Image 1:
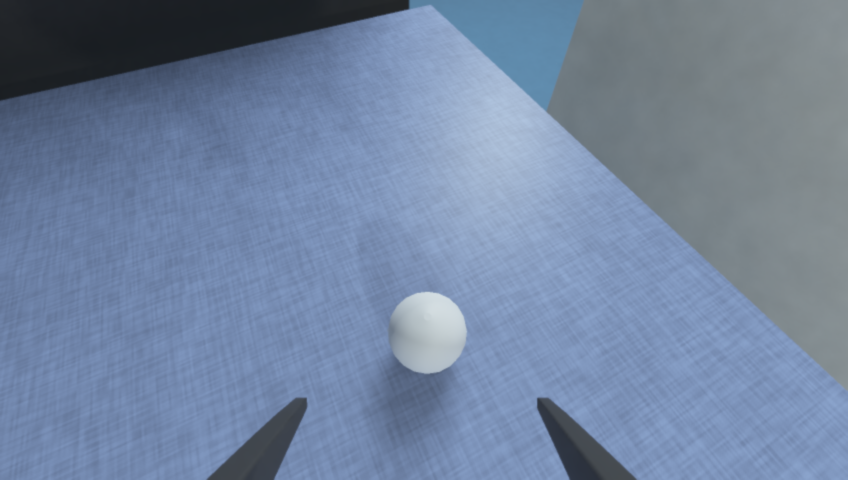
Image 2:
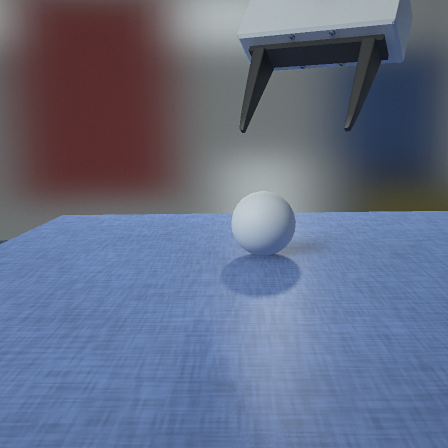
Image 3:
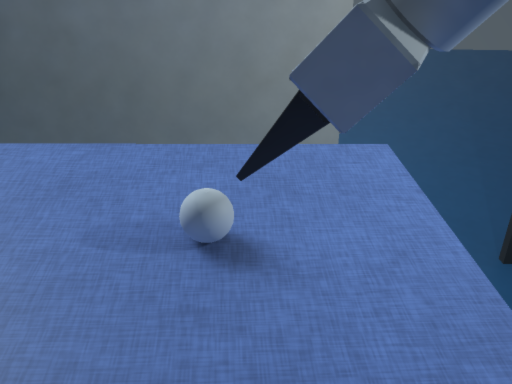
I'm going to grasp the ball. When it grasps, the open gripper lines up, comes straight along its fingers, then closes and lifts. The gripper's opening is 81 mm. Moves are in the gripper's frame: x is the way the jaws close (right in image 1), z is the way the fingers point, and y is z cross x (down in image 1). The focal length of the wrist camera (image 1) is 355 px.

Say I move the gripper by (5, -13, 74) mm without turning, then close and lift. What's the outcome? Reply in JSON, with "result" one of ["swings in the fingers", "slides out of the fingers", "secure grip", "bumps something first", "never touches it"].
{"result": "slides out of the fingers"}
